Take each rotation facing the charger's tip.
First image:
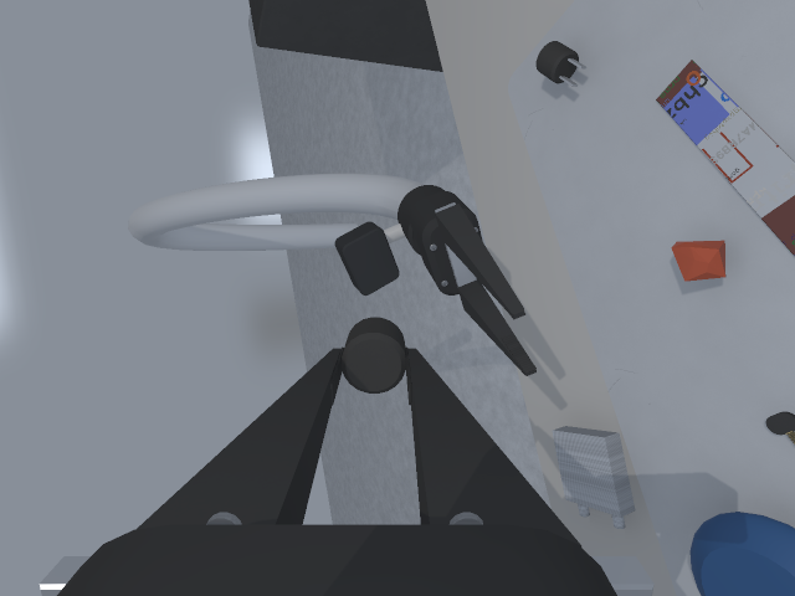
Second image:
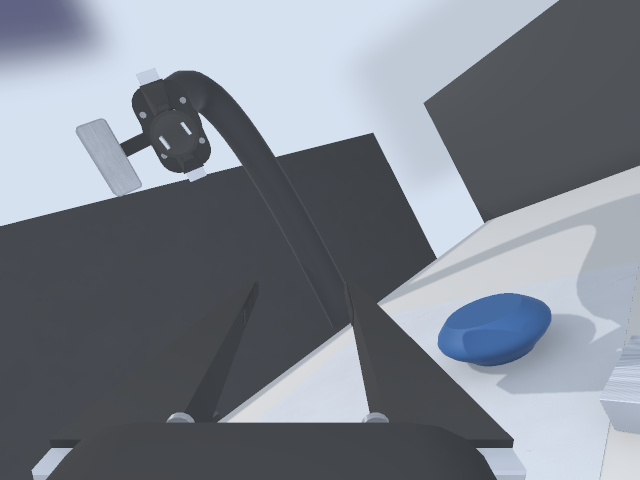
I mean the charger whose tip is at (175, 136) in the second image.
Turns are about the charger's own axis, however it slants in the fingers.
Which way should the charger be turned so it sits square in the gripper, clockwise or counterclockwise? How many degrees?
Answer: 12 degrees clockwise
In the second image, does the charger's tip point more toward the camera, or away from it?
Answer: Toward
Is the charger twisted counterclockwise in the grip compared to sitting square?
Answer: Yes
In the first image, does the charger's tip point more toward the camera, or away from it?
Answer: Away
